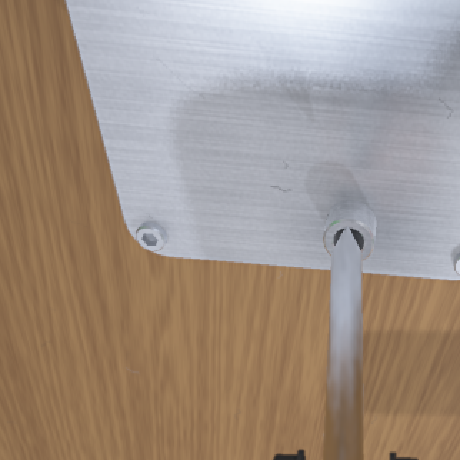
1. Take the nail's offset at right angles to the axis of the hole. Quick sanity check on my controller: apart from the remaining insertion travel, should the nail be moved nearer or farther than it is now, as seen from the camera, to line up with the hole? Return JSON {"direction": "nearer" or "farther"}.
{"direction": "farther"}
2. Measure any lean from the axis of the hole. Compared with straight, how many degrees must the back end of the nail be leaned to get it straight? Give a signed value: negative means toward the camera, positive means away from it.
-4.7°
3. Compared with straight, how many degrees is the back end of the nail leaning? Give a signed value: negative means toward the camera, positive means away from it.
+4.7°
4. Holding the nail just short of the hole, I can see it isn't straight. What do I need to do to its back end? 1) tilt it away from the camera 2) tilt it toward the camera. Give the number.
2
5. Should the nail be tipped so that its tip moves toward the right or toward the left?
Its tip should move toward the right.
